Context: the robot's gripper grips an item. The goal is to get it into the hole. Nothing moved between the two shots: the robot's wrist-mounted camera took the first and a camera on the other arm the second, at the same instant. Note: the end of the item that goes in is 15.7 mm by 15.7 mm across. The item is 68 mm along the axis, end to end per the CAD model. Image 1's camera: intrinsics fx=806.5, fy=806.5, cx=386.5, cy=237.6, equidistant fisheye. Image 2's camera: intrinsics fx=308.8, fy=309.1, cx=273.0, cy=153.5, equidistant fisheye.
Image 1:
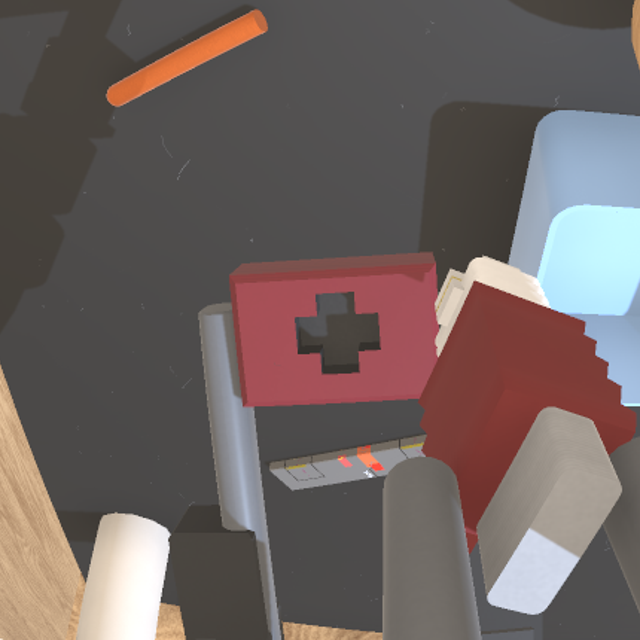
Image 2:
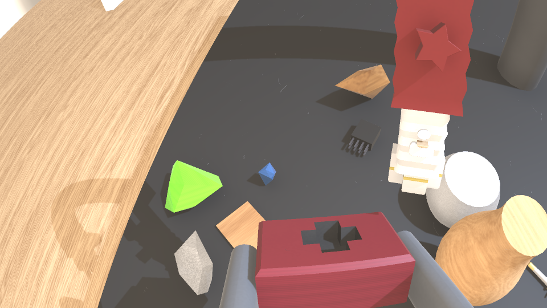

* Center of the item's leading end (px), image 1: (482, 299)
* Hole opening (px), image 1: (337, 333)
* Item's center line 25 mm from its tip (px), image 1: (501, 362)
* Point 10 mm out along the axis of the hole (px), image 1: (334, 347)
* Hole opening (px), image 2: (330, 235)
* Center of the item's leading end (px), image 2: (413, 179)
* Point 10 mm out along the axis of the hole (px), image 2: (331, 202)
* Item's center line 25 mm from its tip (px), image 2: (425, 99)
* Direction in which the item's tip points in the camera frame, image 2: [0.06, 0.89, 0.45]
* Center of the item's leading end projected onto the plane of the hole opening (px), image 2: (409, 213)
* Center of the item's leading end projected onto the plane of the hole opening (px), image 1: (476, 287)
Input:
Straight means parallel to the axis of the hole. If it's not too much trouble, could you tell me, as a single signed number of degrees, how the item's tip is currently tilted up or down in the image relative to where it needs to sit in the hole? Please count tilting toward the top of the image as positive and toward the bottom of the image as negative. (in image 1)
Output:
+10°
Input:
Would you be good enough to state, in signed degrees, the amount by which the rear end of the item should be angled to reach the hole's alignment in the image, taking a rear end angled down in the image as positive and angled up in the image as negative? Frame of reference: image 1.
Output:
-10°
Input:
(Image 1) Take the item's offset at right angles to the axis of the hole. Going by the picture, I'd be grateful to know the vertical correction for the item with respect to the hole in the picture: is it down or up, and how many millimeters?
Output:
Down, 9 mm
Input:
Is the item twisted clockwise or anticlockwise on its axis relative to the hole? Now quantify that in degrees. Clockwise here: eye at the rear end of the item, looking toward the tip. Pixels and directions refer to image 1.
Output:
Clockwise, 25°
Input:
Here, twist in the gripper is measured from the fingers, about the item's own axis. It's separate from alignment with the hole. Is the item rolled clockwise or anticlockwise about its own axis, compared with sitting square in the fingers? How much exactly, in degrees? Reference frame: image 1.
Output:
Clockwise, 25°
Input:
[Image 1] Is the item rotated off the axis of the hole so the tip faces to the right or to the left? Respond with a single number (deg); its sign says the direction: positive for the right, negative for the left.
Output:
0
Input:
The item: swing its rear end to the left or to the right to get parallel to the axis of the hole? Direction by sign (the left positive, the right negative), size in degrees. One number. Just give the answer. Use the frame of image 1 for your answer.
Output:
0
